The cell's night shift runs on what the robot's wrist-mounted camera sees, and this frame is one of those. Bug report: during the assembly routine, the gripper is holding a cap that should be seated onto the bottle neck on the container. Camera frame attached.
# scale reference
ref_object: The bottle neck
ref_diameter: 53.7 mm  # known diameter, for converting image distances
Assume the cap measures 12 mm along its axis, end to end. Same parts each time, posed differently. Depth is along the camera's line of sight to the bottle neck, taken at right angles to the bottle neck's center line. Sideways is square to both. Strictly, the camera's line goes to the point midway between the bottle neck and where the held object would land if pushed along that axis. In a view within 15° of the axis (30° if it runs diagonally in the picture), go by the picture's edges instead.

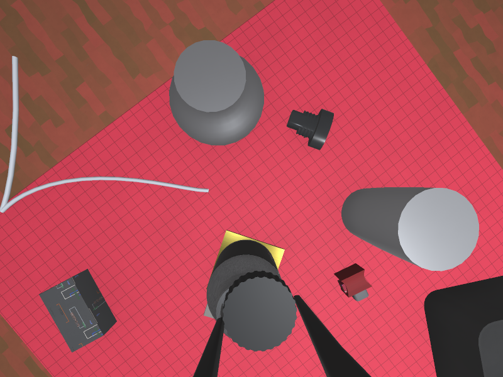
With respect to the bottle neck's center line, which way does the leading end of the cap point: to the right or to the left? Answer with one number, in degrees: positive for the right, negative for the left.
-1
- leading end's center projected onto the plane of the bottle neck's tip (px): (258, 302)
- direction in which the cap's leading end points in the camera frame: [-0.06, 0.00, 1.00]
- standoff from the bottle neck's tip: 3.5 mm

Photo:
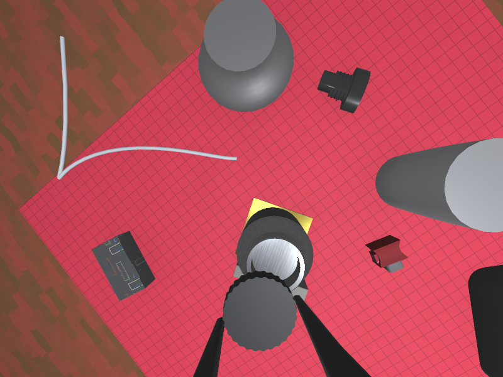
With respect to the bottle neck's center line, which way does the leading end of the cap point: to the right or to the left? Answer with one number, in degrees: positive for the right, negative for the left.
-7
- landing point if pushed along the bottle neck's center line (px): (259, 297)
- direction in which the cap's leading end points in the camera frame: [-0.03, -0.01, 1.00]
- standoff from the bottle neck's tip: 10.2 mm

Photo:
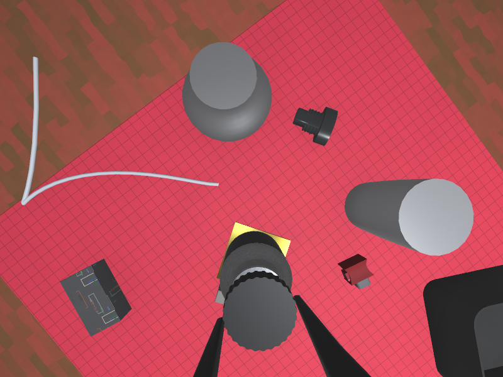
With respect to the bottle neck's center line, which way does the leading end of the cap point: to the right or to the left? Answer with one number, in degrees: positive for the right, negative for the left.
0
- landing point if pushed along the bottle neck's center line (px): (257, 294)
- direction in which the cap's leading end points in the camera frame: [-0.03, -0.01, 1.00]
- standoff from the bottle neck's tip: 17.0 mm

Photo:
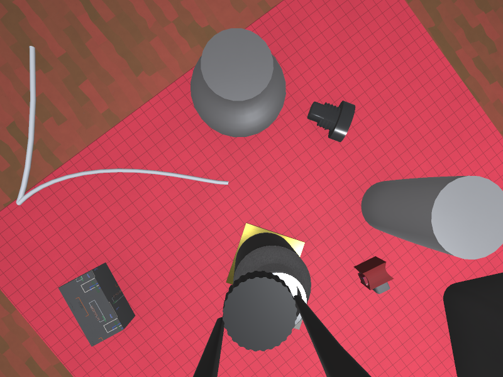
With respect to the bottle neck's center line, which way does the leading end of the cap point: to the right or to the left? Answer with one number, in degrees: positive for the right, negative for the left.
-1
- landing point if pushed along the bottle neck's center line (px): (258, 304)
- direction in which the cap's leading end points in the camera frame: [-0.05, -0.01, 1.00]
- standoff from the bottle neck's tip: 0.4 mm

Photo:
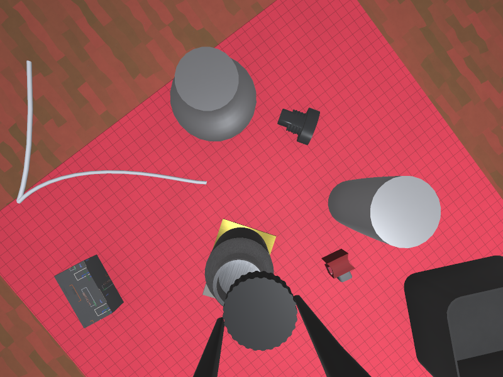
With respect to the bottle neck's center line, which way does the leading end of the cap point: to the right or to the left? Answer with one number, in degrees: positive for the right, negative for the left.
4
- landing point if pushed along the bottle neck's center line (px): (257, 287)
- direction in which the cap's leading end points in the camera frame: [0.03, -0.02, 1.00]
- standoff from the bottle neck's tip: 29.2 mm

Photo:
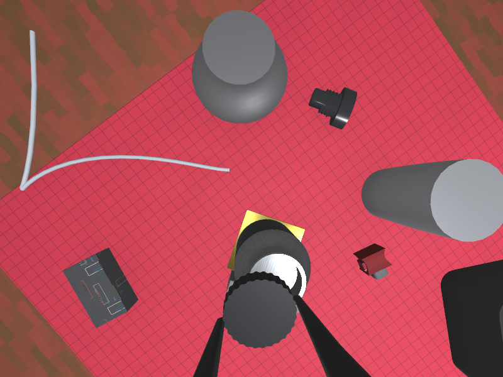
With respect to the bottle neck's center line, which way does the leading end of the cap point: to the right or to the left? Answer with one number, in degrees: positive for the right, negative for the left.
0
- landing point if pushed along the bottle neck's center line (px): (258, 300)
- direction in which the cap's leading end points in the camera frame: [-0.06, -0.11, 0.99]
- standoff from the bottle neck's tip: 4.6 mm

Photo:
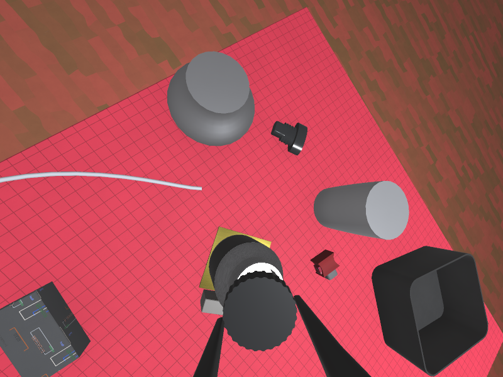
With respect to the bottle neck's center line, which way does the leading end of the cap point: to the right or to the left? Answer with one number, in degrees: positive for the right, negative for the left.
16
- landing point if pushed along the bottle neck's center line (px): (251, 294)
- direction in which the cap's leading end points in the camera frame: [-0.03, -0.01, 1.00]
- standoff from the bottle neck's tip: 20.4 mm

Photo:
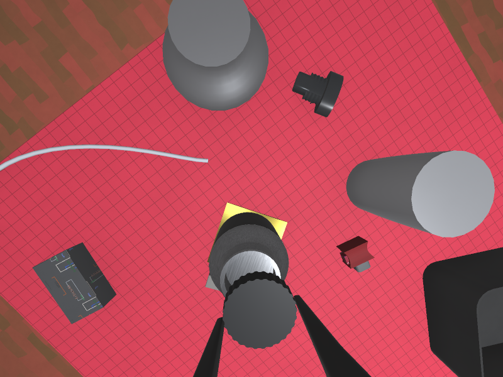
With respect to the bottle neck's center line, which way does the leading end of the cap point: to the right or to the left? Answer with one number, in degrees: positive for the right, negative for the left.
0
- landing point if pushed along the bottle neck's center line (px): (258, 304)
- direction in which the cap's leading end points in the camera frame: [-0.05, -0.09, 0.99]
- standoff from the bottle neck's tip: 0.2 mm
